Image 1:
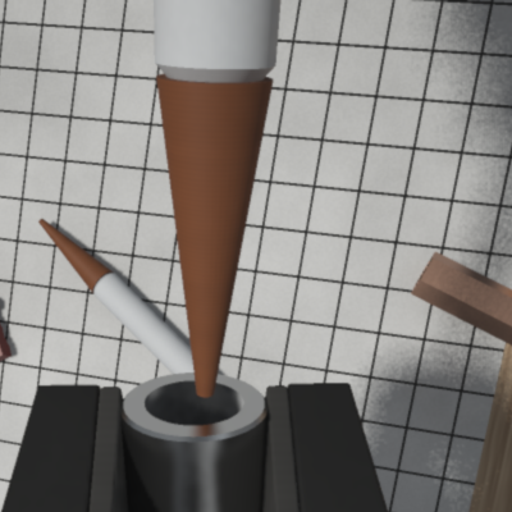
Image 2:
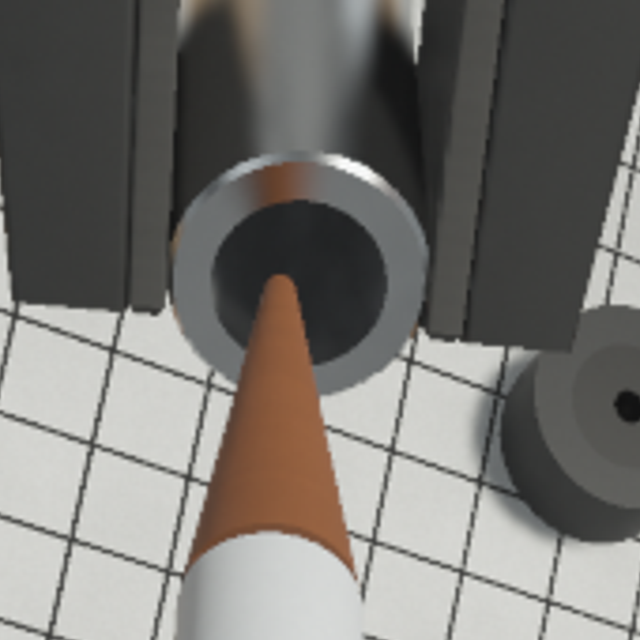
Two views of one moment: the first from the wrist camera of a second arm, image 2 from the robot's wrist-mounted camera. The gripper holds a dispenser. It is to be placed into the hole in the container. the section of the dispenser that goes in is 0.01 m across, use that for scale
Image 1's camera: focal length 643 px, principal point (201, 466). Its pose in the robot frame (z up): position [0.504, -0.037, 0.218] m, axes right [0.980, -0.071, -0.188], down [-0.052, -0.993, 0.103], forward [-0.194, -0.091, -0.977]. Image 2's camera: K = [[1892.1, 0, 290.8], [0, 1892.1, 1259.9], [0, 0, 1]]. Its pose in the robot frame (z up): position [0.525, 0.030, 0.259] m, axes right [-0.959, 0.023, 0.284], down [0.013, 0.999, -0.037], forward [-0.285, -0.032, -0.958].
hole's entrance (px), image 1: (194, 401)
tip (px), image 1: (205, 392)
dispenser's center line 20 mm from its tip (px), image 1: (210, 207)
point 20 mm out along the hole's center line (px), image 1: (191, 218)
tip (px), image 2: (279, 290)
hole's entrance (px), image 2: (298, 287)
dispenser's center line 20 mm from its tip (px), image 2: (273, 483)
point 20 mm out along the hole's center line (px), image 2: (301, 496)
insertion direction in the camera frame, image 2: [-0.01, -0.87, 0.49]
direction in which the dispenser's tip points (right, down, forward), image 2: [0.01, -0.84, 0.55]
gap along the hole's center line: 1.4 mm
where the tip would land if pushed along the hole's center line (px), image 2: (279, 277)
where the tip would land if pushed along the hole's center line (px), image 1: (205, 403)
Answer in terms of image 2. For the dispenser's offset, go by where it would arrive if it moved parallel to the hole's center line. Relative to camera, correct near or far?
Far
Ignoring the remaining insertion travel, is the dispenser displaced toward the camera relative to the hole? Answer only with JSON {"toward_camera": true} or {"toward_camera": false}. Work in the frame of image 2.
{"toward_camera": true}
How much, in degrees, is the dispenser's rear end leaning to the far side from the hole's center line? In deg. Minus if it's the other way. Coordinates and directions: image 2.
-3.6
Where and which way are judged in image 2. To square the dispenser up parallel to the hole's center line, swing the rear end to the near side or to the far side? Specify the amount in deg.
3.6° to the far side
